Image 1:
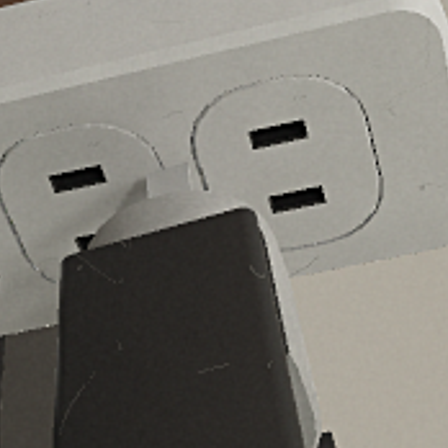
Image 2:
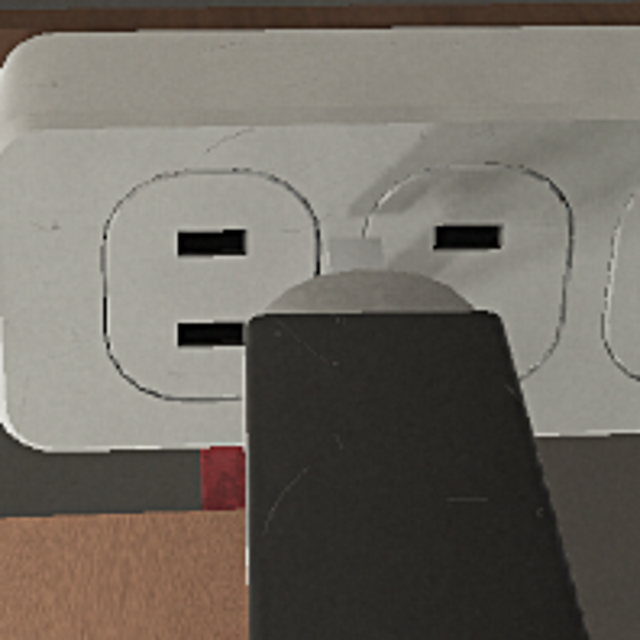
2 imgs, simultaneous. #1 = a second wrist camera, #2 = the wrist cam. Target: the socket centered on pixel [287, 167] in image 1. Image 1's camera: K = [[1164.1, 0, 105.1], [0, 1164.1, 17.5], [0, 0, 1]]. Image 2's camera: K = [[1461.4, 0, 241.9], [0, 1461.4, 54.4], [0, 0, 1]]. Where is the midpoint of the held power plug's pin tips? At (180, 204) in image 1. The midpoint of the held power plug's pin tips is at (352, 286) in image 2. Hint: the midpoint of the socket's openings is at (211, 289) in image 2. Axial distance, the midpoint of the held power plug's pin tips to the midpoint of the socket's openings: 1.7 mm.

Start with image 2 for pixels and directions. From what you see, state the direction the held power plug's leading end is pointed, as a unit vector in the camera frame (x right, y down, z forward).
[-0.01, -0.44, 0.90]

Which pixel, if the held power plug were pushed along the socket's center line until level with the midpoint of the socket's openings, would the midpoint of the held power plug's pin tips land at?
(350, 278)

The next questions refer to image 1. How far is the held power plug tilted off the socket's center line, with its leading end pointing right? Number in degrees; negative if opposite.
-3

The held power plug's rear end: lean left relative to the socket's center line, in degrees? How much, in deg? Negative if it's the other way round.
-3

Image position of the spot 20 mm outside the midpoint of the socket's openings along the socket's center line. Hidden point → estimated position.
(303, 261)

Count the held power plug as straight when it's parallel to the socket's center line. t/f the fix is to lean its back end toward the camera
false

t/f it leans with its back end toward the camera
true

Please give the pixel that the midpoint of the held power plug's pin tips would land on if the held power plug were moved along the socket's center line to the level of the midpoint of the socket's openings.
(180, 196)

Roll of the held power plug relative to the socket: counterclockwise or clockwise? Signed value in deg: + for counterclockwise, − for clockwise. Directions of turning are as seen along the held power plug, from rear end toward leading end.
2

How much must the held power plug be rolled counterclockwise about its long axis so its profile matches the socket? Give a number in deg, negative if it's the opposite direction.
-2

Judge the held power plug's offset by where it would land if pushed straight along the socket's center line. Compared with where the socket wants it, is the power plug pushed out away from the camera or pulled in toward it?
Pushed out

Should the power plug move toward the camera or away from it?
toward

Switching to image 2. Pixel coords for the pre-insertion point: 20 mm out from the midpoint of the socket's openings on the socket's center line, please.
(221, 388)
